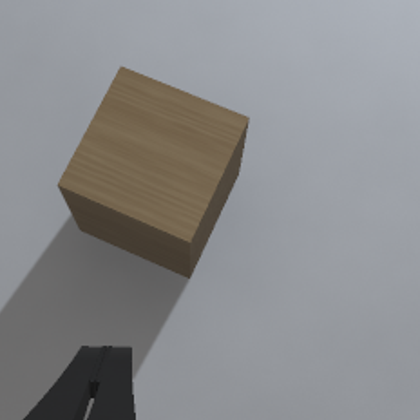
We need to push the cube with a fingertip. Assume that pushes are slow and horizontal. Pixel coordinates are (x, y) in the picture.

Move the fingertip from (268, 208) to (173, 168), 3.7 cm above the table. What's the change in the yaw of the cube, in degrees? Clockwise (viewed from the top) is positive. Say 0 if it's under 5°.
0

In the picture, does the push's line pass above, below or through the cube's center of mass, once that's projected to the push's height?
Through it

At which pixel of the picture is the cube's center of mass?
(157, 179)

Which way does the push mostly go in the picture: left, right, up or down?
left
